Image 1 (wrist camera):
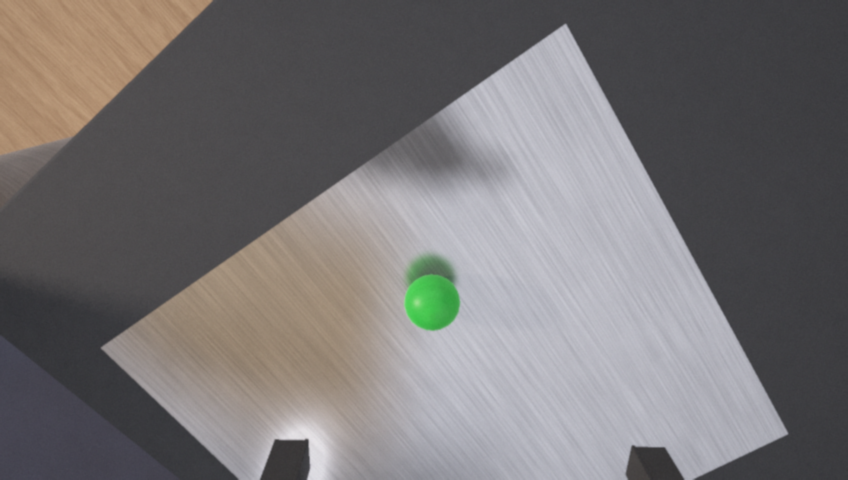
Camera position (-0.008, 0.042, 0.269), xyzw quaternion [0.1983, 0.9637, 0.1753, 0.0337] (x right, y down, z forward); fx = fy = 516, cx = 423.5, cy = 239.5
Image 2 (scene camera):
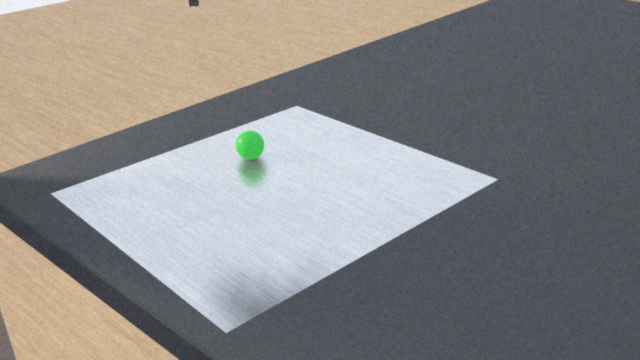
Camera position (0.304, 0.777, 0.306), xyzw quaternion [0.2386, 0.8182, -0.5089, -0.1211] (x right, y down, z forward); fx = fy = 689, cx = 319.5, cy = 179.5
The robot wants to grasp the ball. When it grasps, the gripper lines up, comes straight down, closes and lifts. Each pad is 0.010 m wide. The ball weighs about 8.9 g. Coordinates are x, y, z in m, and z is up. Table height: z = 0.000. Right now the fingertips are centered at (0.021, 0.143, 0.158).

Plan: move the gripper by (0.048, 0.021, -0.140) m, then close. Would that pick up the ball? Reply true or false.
false

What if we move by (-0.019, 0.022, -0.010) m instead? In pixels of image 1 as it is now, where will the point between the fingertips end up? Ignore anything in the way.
(551, 463)

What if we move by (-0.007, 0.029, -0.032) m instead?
(512, 442)

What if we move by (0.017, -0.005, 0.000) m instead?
(404, 462)
